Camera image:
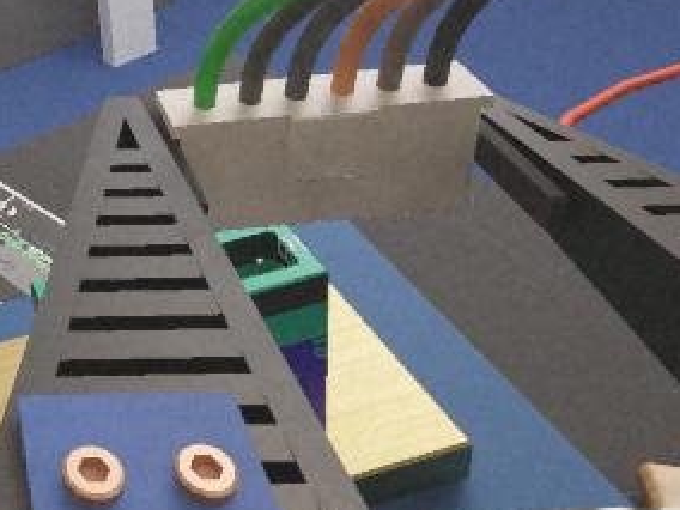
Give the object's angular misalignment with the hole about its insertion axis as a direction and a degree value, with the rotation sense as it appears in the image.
clockwise 9.9 deg

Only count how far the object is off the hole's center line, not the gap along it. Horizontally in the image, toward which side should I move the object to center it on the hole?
The left.

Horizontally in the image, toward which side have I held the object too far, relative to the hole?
The right.

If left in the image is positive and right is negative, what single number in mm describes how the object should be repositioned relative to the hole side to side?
+19.7 mm

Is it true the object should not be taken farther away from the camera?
No

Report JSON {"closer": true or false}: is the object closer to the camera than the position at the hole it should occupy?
{"closer": true}

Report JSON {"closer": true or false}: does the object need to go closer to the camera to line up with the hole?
{"closer": false}

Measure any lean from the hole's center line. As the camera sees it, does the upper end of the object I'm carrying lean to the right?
Yes

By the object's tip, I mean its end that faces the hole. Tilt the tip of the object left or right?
Right

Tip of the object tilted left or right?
Left
